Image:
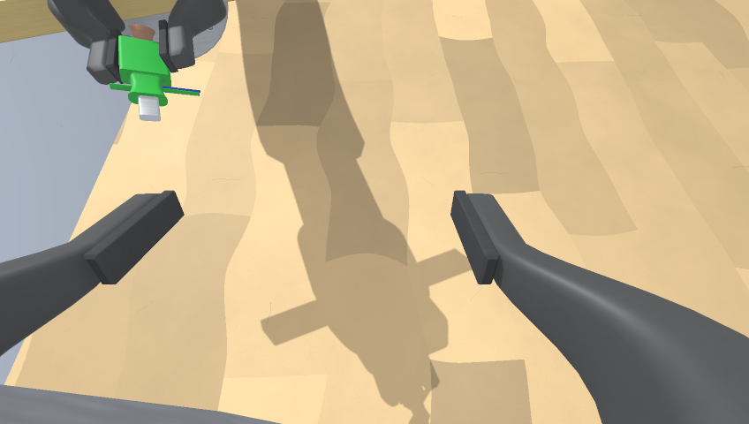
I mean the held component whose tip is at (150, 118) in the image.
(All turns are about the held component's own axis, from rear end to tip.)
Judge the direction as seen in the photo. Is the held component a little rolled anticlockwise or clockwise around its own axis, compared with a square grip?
clockwise
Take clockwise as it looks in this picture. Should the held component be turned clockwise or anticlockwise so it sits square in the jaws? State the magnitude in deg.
anticlockwise, 26.3 deg
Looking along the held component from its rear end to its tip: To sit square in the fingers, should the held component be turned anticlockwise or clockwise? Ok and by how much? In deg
clockwise, 26.3 deg
